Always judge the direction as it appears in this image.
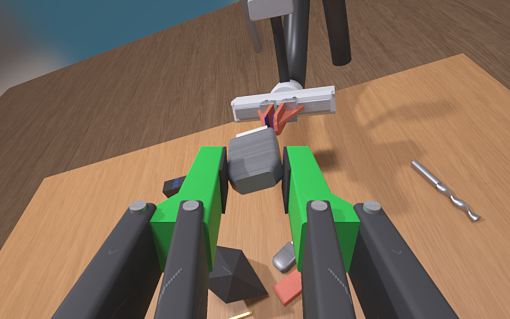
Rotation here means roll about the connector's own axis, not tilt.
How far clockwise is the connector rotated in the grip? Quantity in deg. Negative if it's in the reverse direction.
-18

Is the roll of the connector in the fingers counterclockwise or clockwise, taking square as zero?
Counterclockwise
